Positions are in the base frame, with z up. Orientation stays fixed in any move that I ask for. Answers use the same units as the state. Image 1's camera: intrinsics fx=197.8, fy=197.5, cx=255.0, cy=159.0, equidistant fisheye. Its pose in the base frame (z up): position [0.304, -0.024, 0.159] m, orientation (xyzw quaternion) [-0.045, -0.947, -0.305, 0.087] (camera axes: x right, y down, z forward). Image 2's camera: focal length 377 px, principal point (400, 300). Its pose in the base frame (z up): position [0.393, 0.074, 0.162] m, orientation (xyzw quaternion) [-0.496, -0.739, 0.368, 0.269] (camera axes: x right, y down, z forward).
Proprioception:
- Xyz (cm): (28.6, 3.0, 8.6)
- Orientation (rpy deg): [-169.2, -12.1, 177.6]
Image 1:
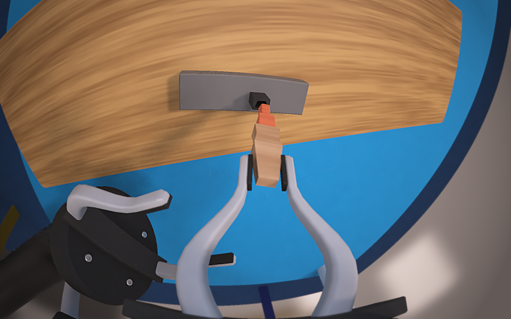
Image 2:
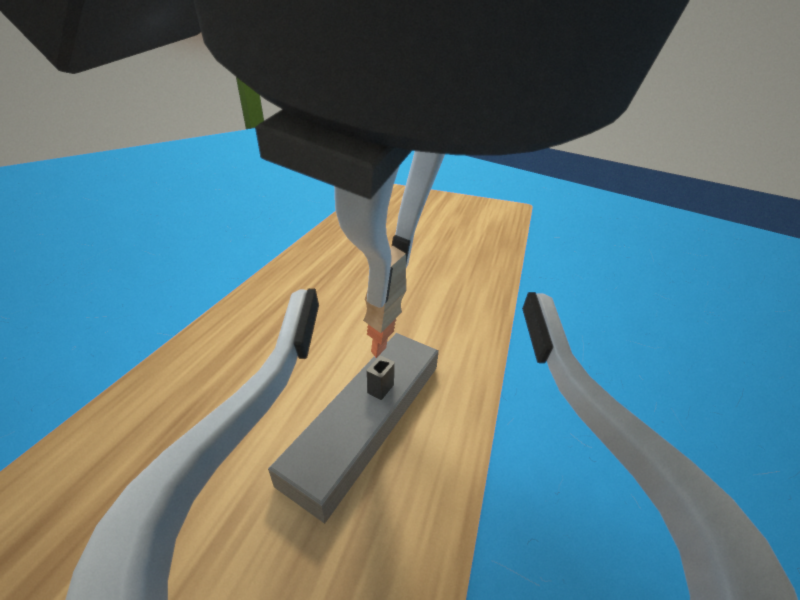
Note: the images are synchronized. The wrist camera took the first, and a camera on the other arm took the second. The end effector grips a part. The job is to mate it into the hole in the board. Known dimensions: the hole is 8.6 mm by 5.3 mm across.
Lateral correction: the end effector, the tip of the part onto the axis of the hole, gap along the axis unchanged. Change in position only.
(0.0, 0.2, 0.0)
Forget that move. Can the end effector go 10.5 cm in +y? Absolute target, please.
(28.6, 13.5, 8.6)
